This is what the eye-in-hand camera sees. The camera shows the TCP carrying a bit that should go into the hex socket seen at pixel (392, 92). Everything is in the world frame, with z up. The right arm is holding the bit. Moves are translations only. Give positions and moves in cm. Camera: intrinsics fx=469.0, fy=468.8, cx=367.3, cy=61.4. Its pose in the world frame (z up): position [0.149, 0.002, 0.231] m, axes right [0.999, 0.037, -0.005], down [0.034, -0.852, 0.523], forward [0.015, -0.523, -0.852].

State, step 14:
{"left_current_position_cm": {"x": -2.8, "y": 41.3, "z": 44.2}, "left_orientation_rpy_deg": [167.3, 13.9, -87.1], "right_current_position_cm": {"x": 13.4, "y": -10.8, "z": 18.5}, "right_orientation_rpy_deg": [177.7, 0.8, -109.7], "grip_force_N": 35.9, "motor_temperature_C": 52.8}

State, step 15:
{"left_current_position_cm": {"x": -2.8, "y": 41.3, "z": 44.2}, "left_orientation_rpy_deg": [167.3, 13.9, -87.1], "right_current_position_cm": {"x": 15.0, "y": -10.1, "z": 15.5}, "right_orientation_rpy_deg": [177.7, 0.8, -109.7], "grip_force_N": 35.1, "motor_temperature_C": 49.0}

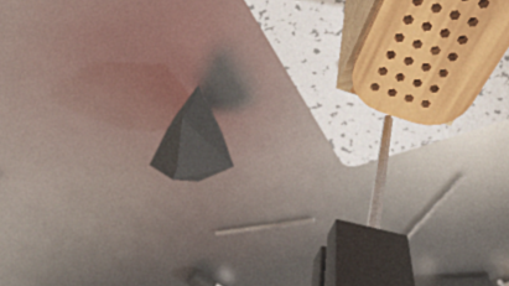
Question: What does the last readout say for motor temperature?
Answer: 49.0 C
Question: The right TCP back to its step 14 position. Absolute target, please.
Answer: {"x": 13.4, "y": -10.8, "z": 18.5}
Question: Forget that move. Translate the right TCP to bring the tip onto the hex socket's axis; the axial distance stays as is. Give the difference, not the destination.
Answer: {"x": 0.1, "y": 0.5, "z": 0.0}
